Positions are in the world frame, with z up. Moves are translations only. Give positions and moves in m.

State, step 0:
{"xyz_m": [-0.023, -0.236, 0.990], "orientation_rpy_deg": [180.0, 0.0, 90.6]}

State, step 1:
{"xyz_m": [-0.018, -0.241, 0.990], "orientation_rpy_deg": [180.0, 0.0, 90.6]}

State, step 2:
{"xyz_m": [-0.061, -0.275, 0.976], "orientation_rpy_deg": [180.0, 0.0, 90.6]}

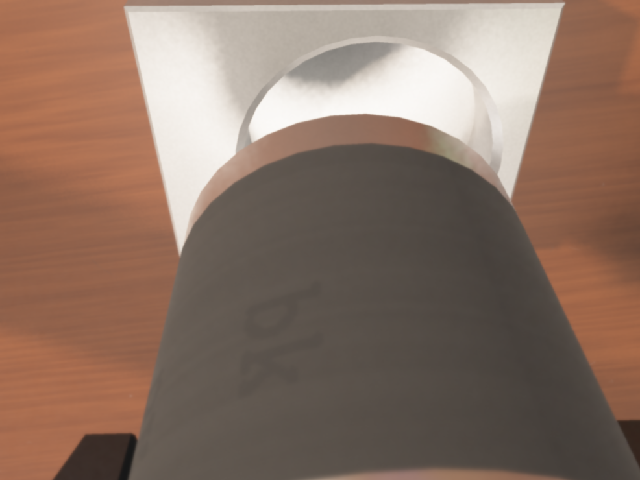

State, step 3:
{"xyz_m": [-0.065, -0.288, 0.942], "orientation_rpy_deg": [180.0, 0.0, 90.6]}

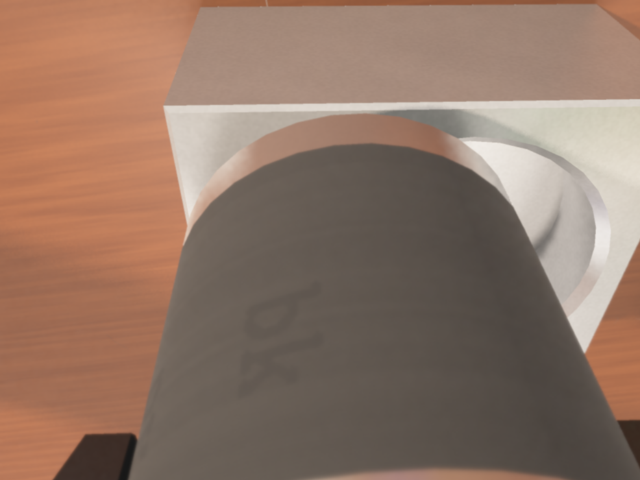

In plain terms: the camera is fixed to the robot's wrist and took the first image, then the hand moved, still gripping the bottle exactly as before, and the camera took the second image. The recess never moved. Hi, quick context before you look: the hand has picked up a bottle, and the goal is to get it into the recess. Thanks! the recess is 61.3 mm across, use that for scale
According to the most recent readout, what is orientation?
[180.0, 0.0, 90.6]
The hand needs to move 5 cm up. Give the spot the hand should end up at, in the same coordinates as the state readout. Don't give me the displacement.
[-0.065, -0.288, 0.992]
